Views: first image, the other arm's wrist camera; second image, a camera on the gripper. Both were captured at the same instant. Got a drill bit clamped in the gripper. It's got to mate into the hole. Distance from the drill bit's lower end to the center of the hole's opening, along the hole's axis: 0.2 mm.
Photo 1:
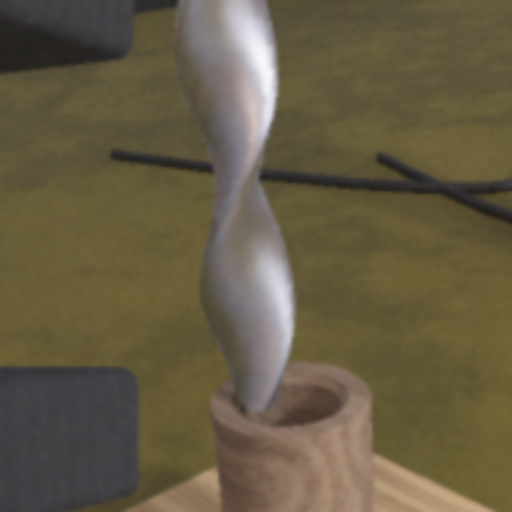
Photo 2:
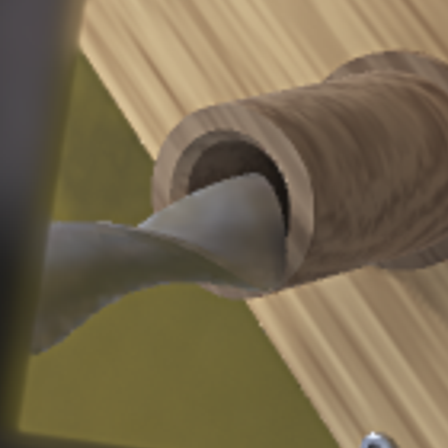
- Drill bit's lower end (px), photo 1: (255, 390)
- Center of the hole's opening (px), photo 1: (290, 397)
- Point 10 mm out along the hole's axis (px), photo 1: (285, 329)
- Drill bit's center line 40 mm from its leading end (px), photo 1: (230, 101)
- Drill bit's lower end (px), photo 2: (263, 230)
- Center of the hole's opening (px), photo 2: (228, 203)
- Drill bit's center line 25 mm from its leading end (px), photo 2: (83, 276)
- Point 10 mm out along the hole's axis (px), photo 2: (159, 220)
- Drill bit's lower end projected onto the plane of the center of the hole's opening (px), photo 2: (264, 230)
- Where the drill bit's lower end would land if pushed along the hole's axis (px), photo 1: (255, 391)
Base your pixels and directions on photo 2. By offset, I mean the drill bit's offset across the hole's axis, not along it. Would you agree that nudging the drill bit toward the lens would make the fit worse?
Yes
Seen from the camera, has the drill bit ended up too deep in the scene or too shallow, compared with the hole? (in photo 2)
Too shallow
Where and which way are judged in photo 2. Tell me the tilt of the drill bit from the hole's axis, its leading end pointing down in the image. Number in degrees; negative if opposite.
0
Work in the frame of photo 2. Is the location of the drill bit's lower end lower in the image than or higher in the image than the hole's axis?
Lower
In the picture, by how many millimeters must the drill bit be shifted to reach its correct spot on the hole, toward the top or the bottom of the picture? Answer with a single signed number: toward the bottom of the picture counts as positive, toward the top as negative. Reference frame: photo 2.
-3.8 mm
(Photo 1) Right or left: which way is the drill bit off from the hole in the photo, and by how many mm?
Left, 4.6 mm
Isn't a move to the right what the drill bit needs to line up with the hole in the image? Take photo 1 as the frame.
Yes
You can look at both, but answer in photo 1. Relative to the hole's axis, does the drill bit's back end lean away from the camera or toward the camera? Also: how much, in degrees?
0°
